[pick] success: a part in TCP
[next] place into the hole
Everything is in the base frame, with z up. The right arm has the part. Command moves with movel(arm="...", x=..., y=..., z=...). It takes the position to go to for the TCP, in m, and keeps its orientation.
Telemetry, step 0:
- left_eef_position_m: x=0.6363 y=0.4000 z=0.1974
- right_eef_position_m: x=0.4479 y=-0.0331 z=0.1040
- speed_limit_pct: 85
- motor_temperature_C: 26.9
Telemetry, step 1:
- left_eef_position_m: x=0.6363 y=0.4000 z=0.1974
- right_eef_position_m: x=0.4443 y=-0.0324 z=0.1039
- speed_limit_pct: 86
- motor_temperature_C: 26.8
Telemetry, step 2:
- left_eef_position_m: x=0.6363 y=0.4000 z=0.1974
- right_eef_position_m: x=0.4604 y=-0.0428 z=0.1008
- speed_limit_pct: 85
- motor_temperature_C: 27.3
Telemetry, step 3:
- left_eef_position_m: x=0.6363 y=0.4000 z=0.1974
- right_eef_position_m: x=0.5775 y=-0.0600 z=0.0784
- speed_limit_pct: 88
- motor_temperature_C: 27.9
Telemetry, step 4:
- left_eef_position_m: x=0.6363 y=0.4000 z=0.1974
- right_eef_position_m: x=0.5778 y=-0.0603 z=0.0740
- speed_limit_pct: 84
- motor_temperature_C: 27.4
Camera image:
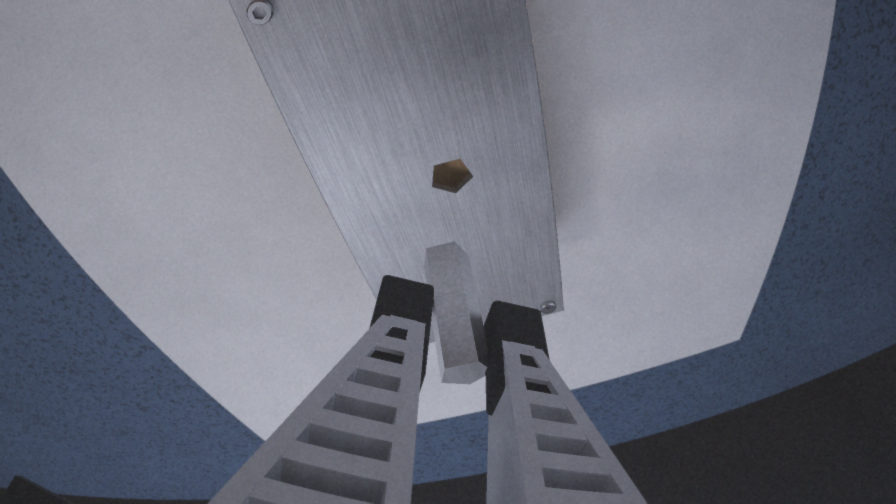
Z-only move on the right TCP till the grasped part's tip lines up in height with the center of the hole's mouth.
movel(arm="right", x=0.5778, y=-0.0603, z=0.0460)
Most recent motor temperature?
27.4 C
